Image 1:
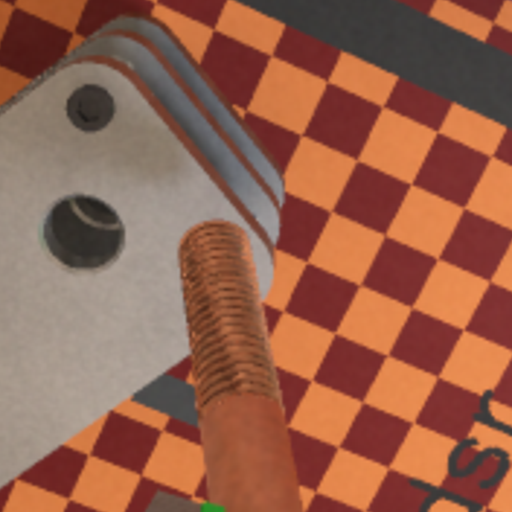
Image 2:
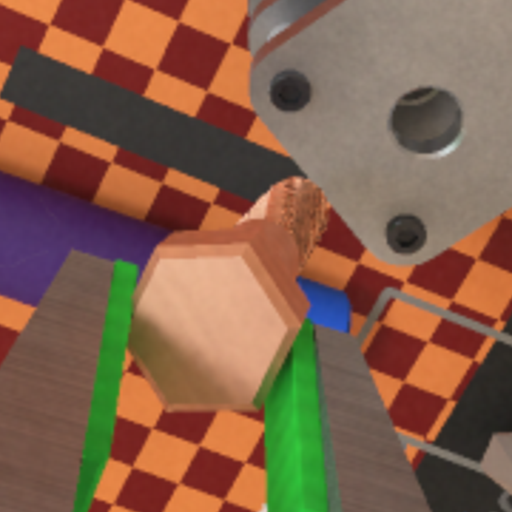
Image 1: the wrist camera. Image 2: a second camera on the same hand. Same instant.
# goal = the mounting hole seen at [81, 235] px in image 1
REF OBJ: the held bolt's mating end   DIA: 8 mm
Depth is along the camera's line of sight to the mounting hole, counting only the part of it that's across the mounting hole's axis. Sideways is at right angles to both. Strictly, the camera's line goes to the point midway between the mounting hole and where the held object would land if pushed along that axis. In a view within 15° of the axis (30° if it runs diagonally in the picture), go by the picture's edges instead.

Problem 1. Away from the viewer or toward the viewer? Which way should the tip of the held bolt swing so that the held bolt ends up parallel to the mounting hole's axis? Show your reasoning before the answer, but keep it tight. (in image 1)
Tip at (213, 246)
30 mm back along its center line: (248, 461)
If it were straight, that would be at (179, 371)
The difference has a component of 69.7 px away from the viewer
At about 10.5 px/mm, that's 69.7 / 10.5 = 6.6 mm
Its rear end leans asin(6.6 / 30) = 13° that way, so its tip points toward the viewer
Final answer: Away
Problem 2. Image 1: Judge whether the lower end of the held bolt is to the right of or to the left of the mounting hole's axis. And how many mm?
Right, 14.1 mm
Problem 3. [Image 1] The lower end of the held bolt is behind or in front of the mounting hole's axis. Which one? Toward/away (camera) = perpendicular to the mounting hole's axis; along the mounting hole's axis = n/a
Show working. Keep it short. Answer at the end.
Image 1: tip at (213, 246), mounting hole at (81, 235)
Image 2: tip at (296, 210), mounting hole at (427, 123)
Let g be the gap along the axis, d the offset away from image 1's camera, and s the offset to the right in image 1
s ≈ 14.1 mm
In image 1 it looks -5.7 mm out along the axis: 0.39 g + 0.91 d - 0.11 s = -5.7
In image 2 it looks 4.9 mm out along the axis: 0.45 g - 0.64 d - 0.62 s = 4.9
Solving: g = 14.8 mm, d = -10.9 mm
Final answer: In front
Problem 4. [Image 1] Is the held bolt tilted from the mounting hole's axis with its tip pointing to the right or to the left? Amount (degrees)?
Left, 17 deg
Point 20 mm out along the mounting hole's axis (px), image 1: (43, 300)
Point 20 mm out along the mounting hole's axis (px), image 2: (453, 201)
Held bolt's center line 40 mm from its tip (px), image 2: (230, 297)
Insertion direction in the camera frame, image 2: [-0.03, -0.31, 0.95]
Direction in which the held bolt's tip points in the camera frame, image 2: [0.15, 0.02, 0.99]
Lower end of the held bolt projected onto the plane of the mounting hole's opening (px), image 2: (291, 152)
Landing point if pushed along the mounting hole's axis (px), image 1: (225, 203)
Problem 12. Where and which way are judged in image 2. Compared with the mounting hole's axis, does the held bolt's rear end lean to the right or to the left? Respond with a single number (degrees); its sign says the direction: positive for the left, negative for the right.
6
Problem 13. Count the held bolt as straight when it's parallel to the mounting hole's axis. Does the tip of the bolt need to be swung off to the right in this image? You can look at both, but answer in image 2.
No.
